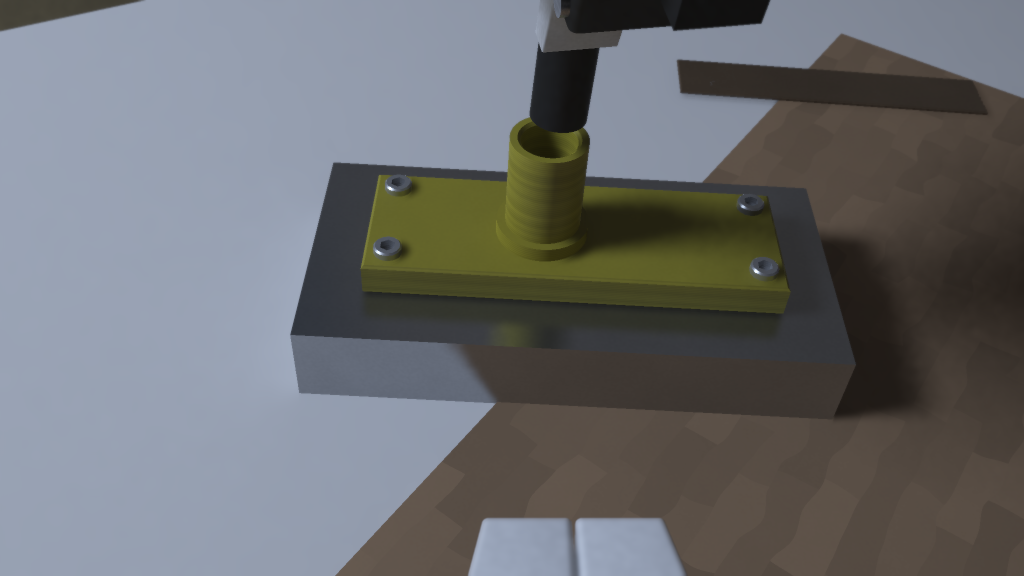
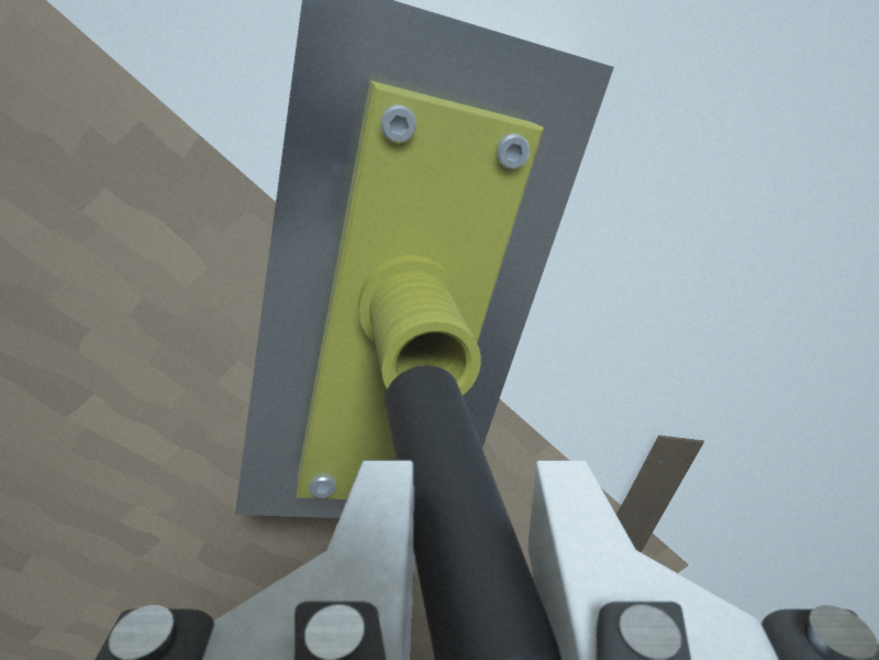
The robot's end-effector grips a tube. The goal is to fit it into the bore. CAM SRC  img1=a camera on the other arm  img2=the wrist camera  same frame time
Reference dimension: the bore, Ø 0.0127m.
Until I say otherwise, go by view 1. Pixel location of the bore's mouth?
(549, 138)
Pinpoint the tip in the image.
(558, 115)
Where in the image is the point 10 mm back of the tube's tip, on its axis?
(564, 74)
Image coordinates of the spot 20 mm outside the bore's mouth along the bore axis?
(557, 58)
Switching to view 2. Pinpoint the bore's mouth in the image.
(432, 366)
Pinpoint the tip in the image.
(422, 396)
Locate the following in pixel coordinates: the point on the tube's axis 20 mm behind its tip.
(448, 488)
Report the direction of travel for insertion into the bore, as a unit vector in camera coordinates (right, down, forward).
[-0.20, -0.46, 0.86]
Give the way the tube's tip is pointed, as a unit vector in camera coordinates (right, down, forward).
[-0.20, -0.50, 0.84]
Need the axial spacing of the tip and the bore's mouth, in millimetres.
8.0
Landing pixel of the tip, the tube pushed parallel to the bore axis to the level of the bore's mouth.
(414, 370)
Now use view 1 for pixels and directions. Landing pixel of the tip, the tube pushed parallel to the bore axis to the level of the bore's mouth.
(555, 146)
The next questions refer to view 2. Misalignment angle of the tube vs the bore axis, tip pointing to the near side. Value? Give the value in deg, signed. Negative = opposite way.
3
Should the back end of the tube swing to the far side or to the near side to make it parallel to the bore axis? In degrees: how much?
3 degrees to the near side
